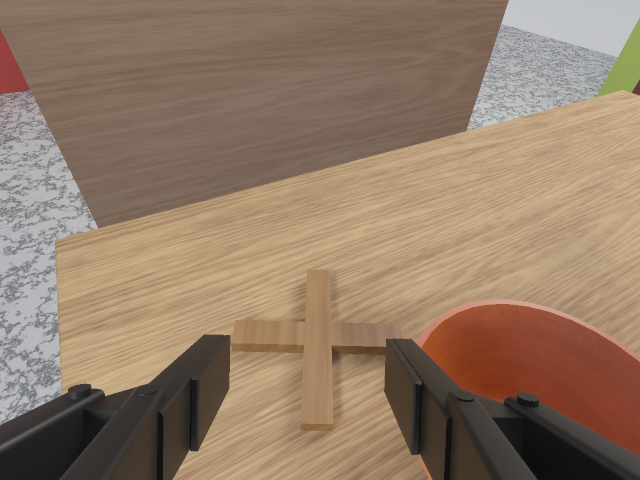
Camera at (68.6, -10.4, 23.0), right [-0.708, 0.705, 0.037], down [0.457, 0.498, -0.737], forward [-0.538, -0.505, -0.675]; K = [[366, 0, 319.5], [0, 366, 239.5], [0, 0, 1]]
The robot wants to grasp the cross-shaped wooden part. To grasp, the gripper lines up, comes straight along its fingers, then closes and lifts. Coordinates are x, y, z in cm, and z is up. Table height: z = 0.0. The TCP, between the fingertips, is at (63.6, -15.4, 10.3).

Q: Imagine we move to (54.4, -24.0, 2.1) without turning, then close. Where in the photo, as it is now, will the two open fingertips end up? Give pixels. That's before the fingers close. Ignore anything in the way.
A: (279, 266) and (354, 268)

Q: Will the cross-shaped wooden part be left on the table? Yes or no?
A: Yes

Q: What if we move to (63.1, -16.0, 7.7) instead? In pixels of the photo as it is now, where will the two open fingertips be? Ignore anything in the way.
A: (239, 374) and (371, 377)

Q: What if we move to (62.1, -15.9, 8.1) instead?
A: (258, 357) and (388, 359)
